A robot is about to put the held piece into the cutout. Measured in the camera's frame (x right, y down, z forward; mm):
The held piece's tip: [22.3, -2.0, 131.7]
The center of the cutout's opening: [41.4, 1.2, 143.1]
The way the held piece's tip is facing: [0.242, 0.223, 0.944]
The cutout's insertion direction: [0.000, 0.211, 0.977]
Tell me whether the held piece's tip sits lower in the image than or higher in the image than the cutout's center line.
higher

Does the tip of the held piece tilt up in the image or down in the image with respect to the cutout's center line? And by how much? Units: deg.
down, 1 degree

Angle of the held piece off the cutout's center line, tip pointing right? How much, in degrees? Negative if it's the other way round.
14

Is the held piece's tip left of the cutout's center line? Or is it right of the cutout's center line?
left
